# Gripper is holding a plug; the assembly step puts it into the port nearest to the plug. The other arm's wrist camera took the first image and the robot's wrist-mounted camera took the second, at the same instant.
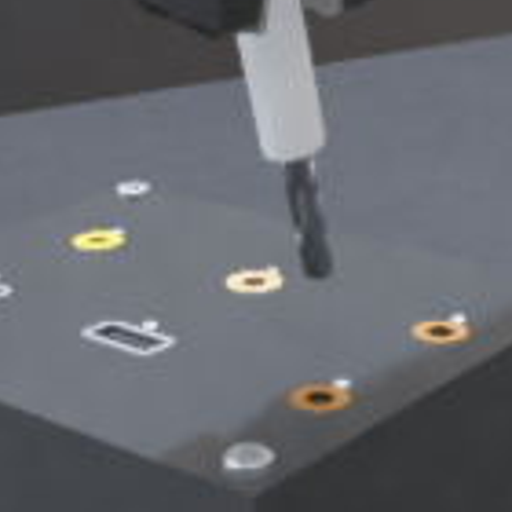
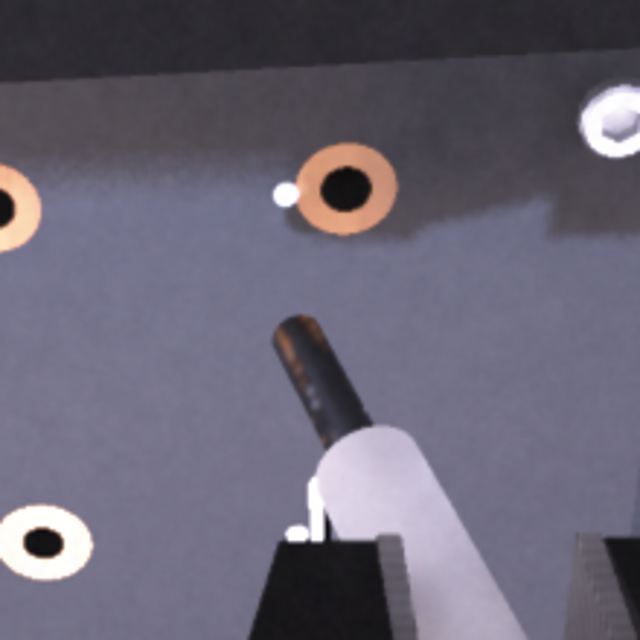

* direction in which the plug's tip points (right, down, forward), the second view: [-0.25, -0.66, 0.71]
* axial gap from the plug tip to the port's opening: 15 mm
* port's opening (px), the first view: (319, 398)
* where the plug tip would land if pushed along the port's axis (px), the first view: (319, 379)
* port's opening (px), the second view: (345, 189)
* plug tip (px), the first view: (319, 274)
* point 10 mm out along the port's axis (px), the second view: (352, 253)
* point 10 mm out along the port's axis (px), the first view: (319, 327)

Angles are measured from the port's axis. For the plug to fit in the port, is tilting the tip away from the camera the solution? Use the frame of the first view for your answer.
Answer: No
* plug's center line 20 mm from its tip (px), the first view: (290, 128)

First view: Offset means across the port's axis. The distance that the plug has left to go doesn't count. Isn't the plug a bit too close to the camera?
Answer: No

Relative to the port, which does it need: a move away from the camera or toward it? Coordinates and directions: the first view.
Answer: toward
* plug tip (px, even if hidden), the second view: (294, 332)
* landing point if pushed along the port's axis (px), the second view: (288, 232)
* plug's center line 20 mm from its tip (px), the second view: (376, 487)

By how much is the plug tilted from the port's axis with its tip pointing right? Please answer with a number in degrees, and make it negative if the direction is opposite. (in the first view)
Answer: 10

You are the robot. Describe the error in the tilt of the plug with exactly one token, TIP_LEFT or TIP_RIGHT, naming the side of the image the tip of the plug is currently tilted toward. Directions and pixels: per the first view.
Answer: TIP_RIGHT

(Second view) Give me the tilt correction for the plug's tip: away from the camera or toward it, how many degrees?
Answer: Away from the camera, 2°

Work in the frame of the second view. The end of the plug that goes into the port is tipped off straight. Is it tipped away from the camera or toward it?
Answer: toward
